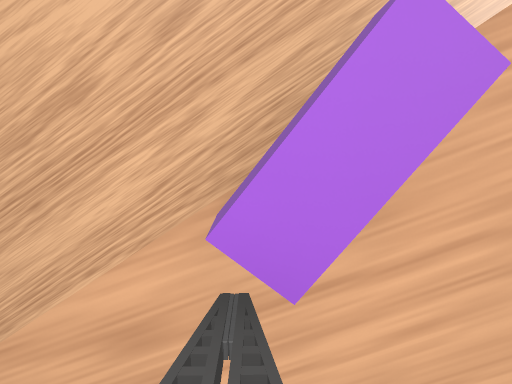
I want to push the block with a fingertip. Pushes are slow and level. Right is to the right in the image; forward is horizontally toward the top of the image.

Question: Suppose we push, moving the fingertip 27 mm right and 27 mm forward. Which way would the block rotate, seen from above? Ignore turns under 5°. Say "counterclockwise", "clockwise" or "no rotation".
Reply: counterclockwise

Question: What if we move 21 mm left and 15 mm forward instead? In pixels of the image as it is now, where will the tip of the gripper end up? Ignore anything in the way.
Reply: [179, 266]

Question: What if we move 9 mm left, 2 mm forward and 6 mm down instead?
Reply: [215, 287]

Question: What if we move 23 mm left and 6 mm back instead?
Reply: [178, 314]

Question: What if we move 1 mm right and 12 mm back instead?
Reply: [237, 328]

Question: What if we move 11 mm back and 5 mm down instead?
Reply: [236, 318]

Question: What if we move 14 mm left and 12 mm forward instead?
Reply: [197, 273]
